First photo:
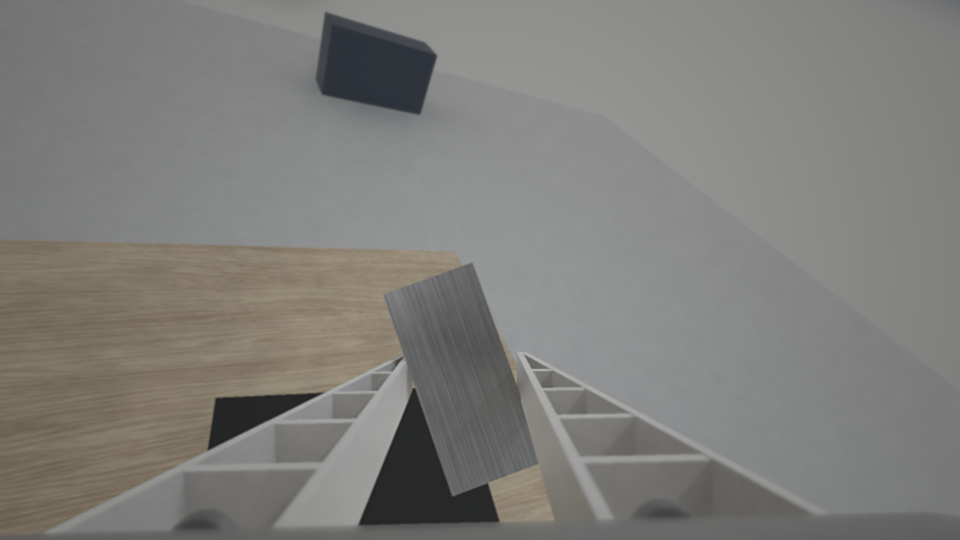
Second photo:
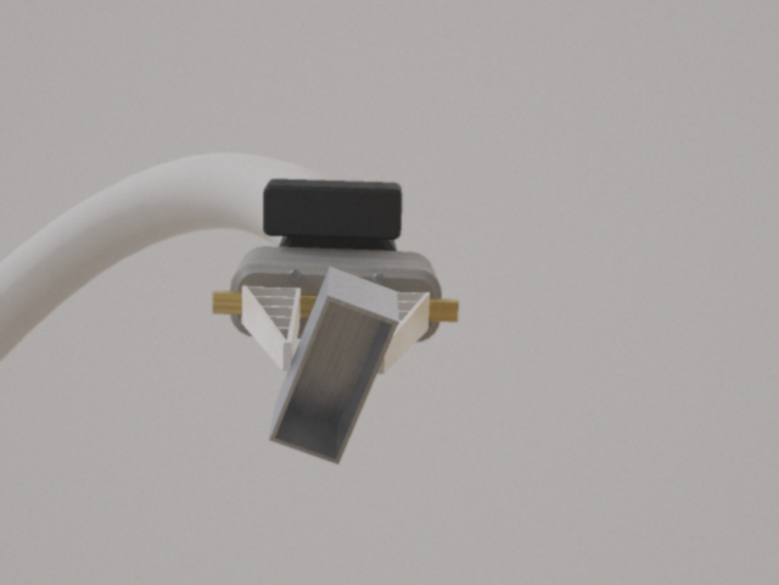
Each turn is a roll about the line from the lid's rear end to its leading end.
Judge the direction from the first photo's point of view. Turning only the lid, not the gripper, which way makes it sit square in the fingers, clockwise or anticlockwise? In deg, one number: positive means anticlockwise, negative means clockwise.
-19.1
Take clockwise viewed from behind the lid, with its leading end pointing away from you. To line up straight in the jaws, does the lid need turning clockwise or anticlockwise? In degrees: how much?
Clockwise, 19.1°
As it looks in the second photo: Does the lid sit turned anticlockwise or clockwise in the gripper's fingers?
Clockwise
